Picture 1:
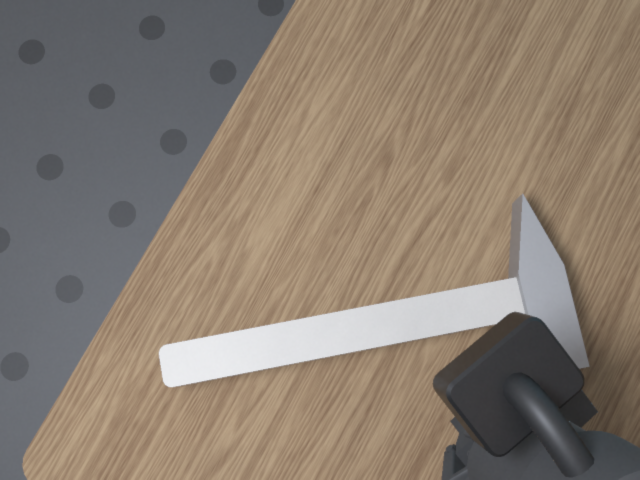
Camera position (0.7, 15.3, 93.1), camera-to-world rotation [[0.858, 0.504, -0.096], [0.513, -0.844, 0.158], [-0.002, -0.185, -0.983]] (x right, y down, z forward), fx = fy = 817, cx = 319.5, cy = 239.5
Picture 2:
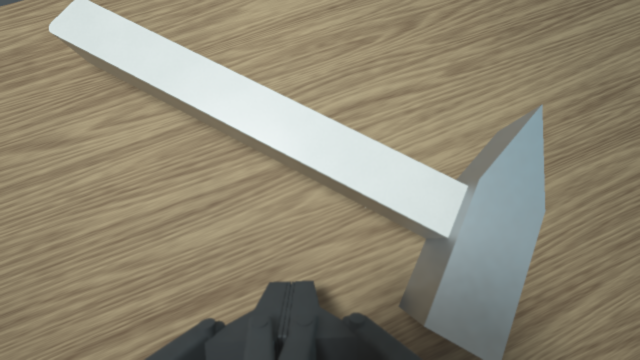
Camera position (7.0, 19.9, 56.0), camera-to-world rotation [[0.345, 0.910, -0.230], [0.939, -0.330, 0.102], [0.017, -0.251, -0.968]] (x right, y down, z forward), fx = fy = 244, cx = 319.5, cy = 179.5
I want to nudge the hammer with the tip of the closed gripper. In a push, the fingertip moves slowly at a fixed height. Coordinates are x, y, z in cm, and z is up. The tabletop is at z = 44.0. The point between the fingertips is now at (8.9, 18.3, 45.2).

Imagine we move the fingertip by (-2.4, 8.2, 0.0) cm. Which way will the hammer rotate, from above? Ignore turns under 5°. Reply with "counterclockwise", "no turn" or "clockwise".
clockwise
